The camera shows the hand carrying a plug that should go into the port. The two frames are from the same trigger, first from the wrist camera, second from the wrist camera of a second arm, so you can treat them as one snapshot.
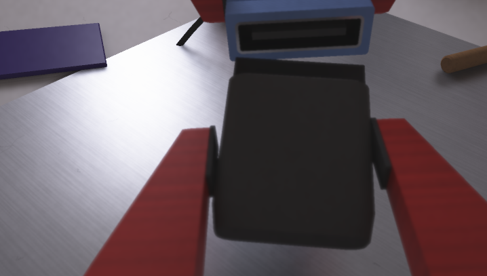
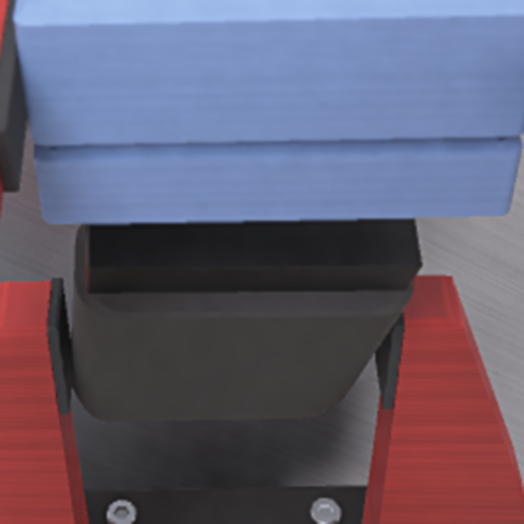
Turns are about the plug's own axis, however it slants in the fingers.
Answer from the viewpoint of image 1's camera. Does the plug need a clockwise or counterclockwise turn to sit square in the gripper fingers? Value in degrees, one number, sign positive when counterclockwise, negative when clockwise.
+2.1
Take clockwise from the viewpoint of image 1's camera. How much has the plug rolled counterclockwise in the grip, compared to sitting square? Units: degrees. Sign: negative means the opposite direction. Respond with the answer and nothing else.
-2.1
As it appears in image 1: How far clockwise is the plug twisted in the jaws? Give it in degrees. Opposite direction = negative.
+2.1
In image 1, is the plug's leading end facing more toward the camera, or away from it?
away
